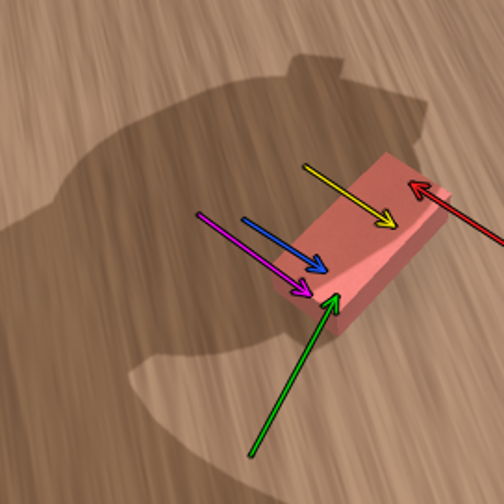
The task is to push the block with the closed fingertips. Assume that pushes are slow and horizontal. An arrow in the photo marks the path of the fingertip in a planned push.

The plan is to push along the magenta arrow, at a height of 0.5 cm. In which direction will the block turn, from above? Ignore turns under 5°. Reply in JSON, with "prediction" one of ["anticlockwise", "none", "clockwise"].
{"prediction": "anticlockwise"}
